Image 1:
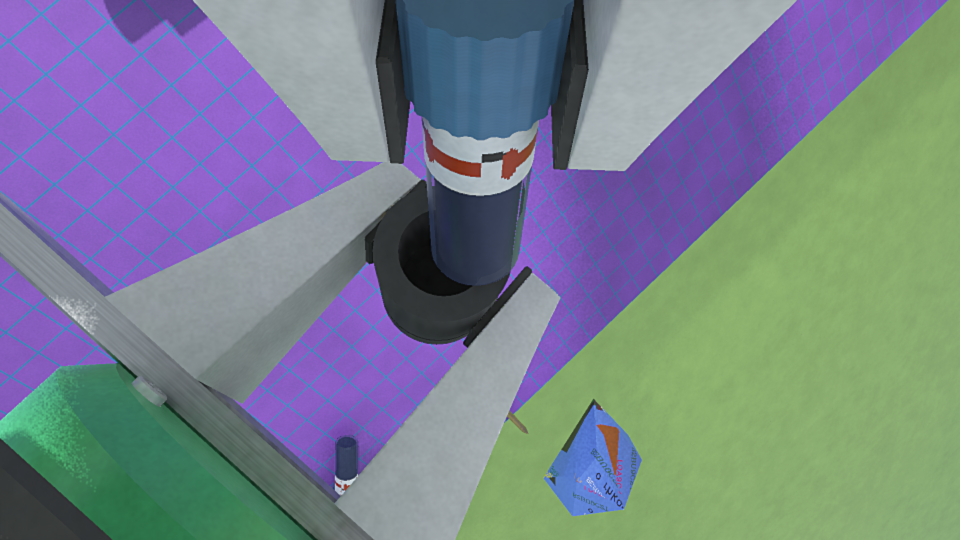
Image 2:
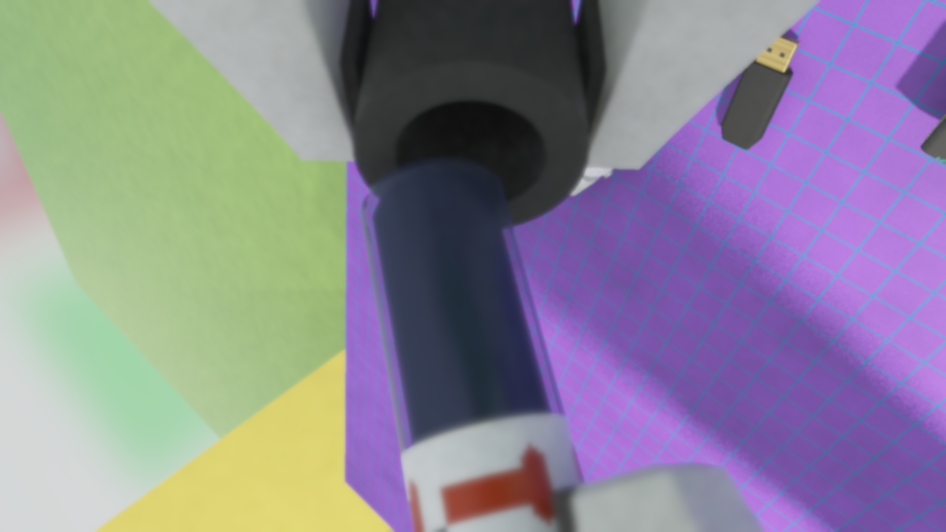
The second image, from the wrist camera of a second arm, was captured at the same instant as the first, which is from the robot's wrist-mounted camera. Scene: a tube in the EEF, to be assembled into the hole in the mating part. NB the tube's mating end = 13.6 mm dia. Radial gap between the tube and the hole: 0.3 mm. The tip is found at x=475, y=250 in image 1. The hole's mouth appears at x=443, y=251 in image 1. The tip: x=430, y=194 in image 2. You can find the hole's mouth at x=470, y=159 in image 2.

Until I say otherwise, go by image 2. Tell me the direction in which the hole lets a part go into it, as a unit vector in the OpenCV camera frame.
[0.02, -0.82, 0.58]
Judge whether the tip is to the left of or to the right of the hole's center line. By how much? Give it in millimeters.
Left, 4 mm
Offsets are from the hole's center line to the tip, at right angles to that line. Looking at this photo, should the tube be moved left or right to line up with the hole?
It should be moved right.
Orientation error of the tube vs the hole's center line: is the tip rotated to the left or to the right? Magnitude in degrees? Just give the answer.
Left, 14.0 degrees
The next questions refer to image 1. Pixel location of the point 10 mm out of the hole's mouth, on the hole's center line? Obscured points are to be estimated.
x=446, y=233
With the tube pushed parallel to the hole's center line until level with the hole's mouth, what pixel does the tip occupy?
x=474, y=253
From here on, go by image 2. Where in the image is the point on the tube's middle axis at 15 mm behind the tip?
x=462, y=341
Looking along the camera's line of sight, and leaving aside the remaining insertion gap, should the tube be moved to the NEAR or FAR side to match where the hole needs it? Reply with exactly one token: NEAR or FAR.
NEAR
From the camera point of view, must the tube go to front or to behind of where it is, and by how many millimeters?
To front, 3 mm
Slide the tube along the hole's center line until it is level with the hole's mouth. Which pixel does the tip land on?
x=431, y=179
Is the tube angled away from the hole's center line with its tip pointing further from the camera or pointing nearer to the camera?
Nearer
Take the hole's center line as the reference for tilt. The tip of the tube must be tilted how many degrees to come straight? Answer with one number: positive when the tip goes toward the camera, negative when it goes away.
-9.8°
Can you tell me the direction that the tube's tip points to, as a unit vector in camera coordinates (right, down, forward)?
[-0.21, -0.89, 0.41]
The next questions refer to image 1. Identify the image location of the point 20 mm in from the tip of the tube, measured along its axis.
x=478, y=168
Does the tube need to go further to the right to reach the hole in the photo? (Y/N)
N
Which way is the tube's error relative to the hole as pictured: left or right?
Right
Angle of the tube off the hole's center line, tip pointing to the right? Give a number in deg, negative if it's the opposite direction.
7.6
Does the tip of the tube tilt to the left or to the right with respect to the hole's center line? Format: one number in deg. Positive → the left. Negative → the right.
-7.6
